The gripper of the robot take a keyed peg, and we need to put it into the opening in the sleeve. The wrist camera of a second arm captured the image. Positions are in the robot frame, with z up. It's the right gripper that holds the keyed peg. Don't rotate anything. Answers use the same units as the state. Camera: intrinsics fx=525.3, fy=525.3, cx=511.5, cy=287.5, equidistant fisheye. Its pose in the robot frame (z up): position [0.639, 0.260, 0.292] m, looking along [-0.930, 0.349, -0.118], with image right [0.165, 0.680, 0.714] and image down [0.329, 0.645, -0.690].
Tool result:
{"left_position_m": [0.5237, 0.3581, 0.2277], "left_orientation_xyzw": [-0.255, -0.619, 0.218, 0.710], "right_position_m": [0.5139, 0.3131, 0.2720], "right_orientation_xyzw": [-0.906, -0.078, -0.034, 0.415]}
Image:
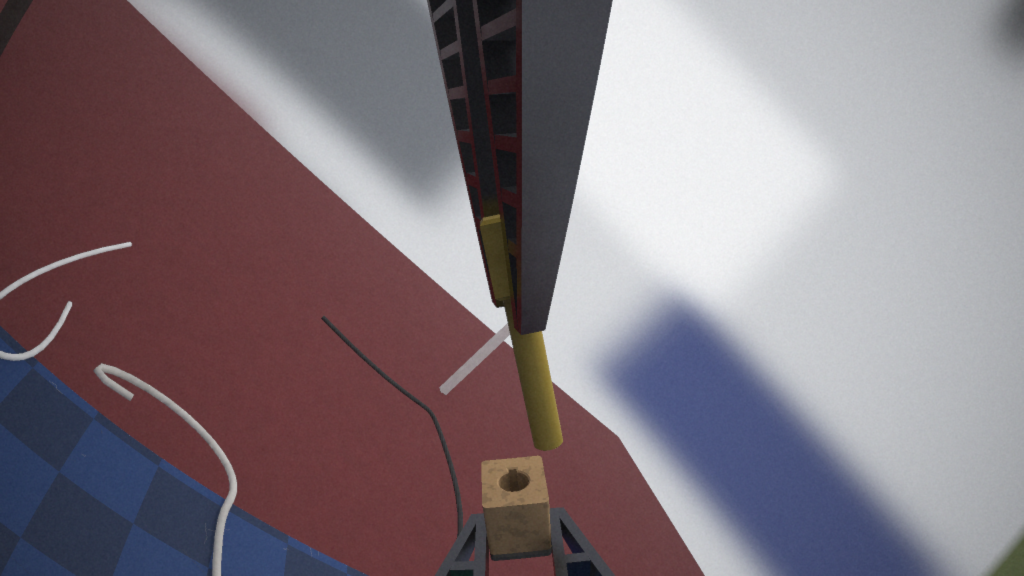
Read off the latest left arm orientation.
[-0.255, -0.619, 0.218, 0.710]
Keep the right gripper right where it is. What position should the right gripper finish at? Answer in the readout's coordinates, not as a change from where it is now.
[0.5139, 0.3131, 0.2720]
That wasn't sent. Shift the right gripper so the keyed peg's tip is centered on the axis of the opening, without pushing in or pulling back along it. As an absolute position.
[0.5179, 0.3059, 0.2632]
